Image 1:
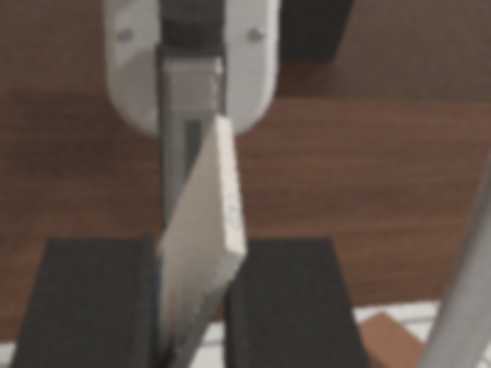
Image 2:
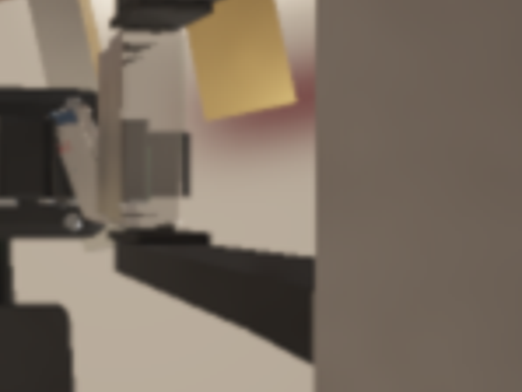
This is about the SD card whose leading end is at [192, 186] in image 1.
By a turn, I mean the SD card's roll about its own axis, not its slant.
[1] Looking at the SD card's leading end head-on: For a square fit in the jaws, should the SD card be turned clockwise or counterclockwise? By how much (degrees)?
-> Clockwise, 21°

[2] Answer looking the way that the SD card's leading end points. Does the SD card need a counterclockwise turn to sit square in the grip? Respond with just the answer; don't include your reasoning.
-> Yes

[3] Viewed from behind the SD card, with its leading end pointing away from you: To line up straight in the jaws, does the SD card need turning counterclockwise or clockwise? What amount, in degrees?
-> Counterclockwise, 21°

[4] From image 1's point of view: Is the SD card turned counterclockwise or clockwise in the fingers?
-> Clockwise
